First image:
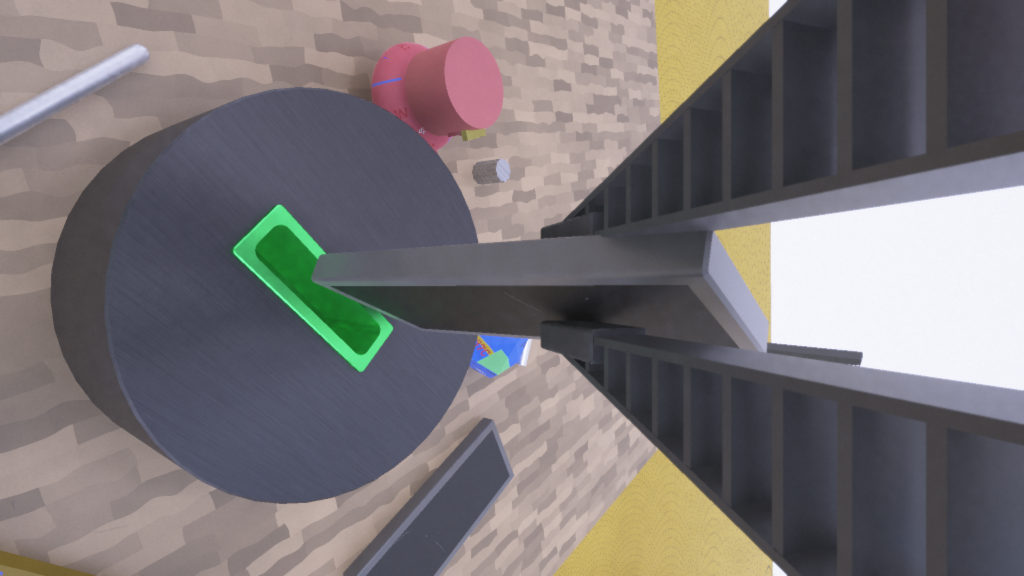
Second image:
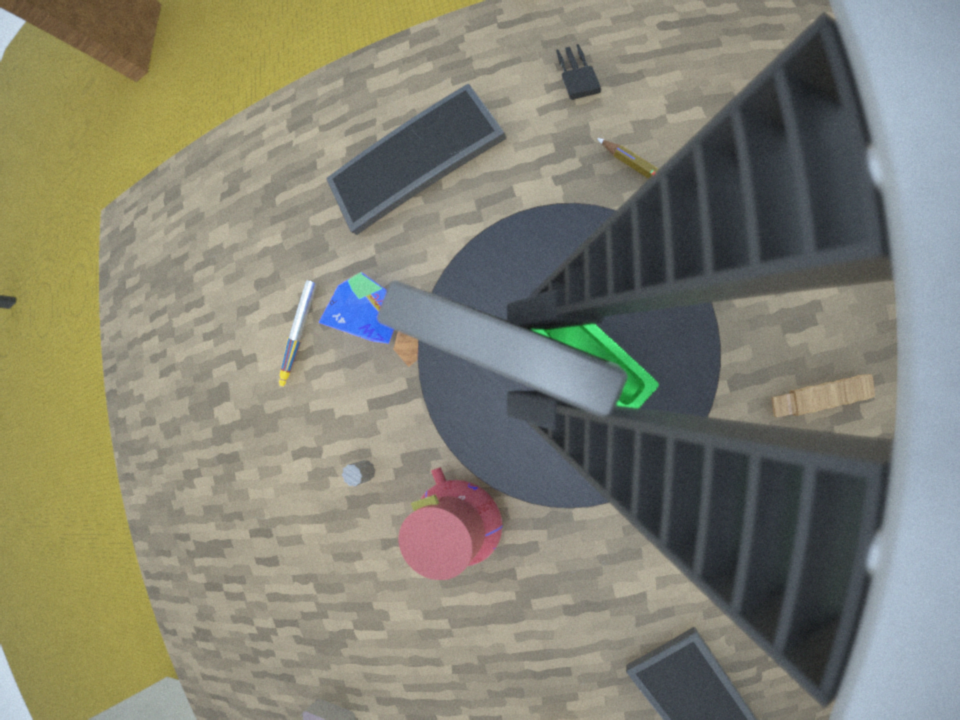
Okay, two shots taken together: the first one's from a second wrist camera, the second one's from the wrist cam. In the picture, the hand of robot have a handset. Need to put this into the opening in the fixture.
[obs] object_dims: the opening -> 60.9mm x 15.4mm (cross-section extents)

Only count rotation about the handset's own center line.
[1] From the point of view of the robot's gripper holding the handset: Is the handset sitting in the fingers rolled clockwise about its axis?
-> Yes
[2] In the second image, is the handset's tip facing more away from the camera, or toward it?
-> Away
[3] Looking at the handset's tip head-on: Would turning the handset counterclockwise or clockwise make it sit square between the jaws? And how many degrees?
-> 22° clockwise
